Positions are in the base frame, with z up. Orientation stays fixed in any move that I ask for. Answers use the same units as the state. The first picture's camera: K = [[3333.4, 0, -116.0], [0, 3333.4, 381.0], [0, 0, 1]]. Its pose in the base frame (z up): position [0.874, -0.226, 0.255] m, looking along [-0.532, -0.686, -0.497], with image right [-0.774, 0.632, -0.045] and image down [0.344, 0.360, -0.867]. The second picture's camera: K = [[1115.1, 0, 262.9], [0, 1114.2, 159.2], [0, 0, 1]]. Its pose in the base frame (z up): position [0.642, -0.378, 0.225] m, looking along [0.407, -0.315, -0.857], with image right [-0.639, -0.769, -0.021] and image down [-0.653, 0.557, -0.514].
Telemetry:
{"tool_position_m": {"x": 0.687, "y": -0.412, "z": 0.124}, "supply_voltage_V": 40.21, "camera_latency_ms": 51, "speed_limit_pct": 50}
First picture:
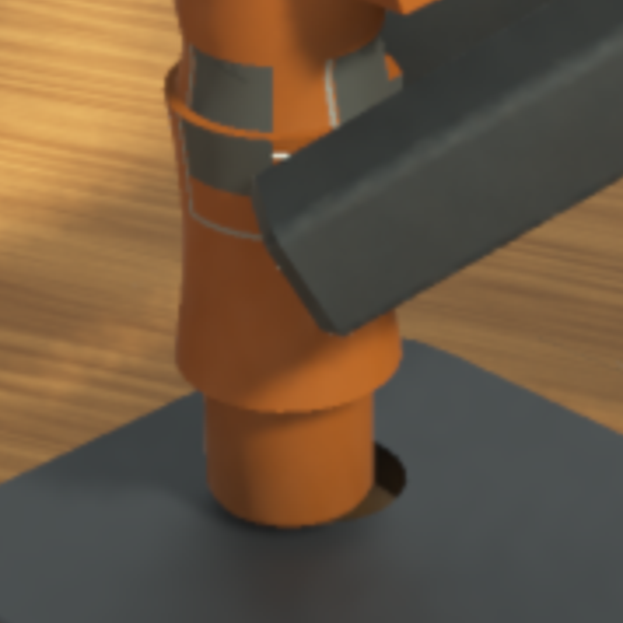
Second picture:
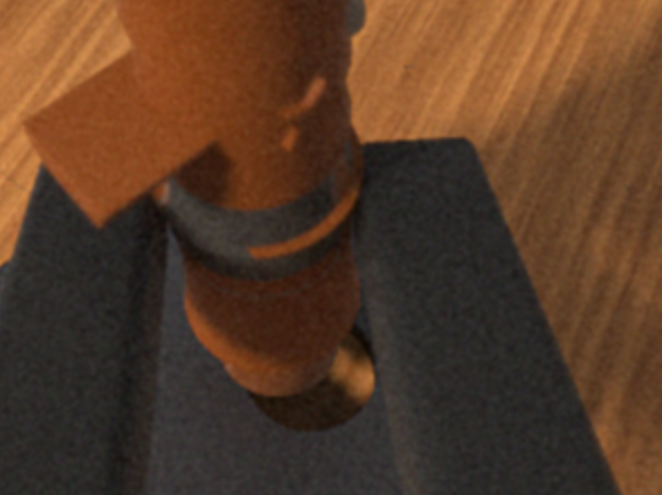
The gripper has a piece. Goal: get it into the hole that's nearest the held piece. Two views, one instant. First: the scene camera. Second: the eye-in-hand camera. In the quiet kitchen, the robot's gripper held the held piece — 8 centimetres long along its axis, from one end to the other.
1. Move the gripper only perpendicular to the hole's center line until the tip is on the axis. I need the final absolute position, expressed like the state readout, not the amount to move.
{"x": 0.682, "y": -0.413, "z": 0.124}
